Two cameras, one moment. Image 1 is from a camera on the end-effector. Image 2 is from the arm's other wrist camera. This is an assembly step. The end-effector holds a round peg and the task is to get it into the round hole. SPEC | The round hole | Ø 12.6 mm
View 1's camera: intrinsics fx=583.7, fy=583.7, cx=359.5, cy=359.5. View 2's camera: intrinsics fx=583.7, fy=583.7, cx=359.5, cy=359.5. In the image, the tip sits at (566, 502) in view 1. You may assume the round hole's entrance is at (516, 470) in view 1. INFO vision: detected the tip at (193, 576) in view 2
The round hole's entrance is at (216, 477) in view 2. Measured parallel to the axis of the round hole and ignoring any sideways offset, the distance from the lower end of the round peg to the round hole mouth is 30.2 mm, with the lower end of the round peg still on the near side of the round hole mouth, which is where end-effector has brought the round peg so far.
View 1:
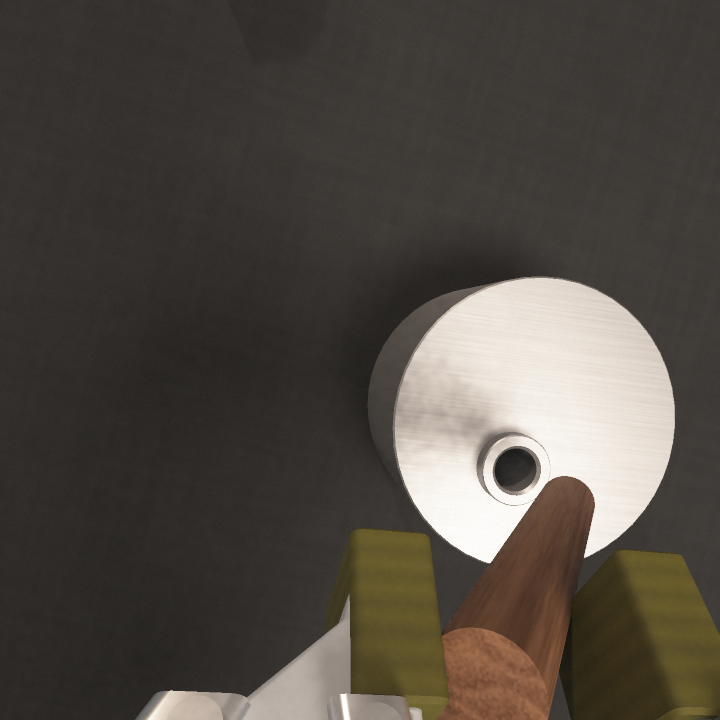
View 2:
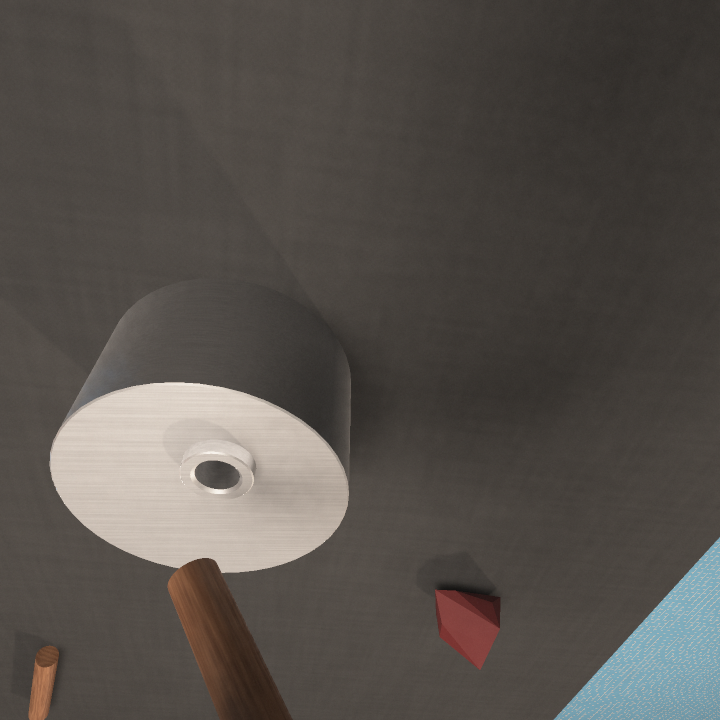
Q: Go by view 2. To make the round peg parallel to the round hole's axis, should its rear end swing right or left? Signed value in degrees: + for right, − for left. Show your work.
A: Tip at (193, 576)
30 mm back along its center line: (243, 690)
If it were straight, that would be at (159, 714)
The difference has a component of 76.0 px right
At about 4.99 px/mm, that's 76.0 / 4.99 = 15.2 mm
Its rear end leans asin(15.2 / 30) = 30° that way, so its tip points left
Answer: -30
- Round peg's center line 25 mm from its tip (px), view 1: (555, 528)
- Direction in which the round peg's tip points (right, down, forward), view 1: [0.41, 0.02, 0.91]
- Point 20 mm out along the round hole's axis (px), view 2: (201, 539)
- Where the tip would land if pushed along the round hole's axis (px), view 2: (217, 477)
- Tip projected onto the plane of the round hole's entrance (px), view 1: (516, 470)
